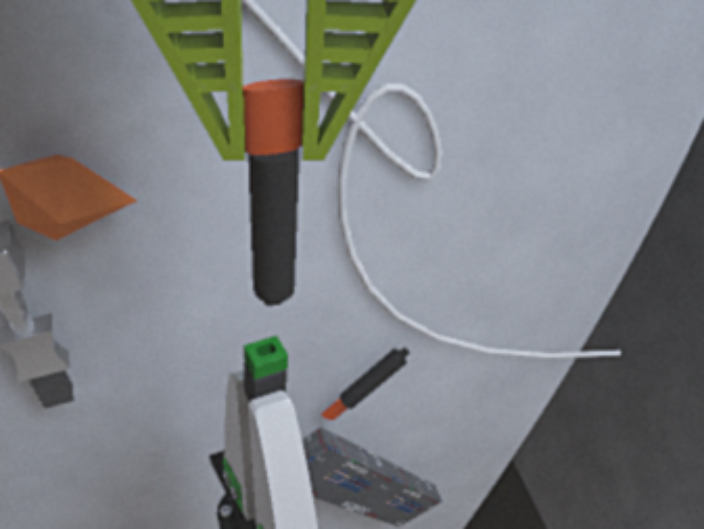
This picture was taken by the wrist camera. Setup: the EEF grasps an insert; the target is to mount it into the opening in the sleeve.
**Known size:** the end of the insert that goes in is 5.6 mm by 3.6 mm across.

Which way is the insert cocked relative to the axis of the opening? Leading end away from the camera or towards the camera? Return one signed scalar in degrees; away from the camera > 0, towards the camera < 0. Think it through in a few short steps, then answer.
Leading end at [273, 300]
50 mm back along its center line: [273, 142]
If it were straight, that would be at [280, 135]
The difference has a component of 6.7 px towards the camera
At about 2.26 px/mm, that's 6.7 / 2.26 = 3.0 mm
Its rear end leans asin(3.0 / 50) = 3° that way, so its leading end points away from the camera
=> 3

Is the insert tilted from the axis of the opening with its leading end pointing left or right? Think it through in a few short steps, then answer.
Leading end at [273, 300]
50 mm back along its center line: [273, 142]
If it were straight, that would be at [280, 135]
The difference has a component of 6.8 px left
At about 4.77 px/mm, that's 6.8 / 4.77 = 1.4 mm
Its rear end leans asin(1.4 / 50) = 2° that way, so its leading end points right
=> Right

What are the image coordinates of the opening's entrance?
[265, 349]

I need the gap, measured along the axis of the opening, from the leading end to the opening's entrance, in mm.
20.1 mm

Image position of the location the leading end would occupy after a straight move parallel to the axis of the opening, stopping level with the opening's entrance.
[271, 350]
